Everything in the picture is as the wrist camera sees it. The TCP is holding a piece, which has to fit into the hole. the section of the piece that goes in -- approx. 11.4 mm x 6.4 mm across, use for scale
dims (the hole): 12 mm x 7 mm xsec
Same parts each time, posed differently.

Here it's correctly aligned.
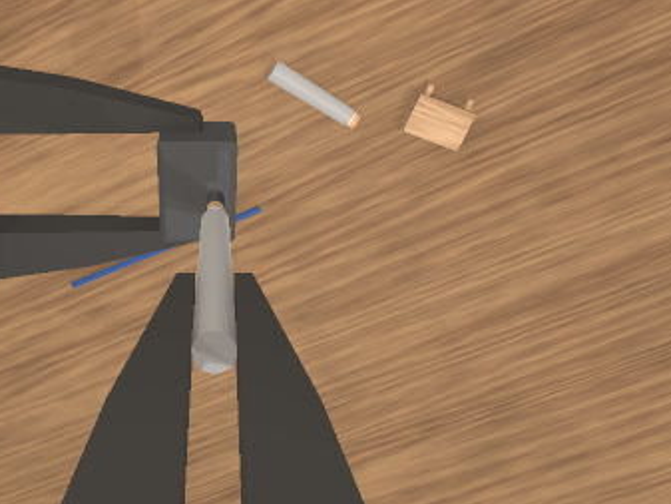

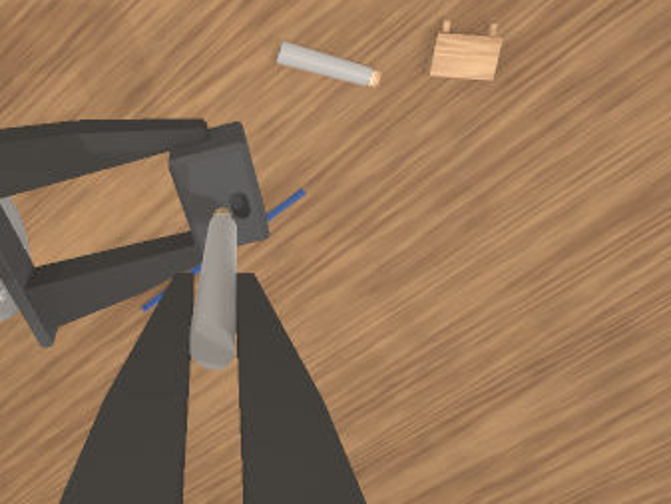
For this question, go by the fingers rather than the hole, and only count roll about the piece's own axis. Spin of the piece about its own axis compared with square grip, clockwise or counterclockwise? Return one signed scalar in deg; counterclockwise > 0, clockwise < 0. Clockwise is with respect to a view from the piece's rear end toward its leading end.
+12.6
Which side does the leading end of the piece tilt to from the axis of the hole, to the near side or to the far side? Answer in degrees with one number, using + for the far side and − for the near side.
+4.9
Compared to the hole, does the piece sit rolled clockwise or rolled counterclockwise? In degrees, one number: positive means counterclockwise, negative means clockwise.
-3.1
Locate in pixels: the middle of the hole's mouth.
(240, 206)
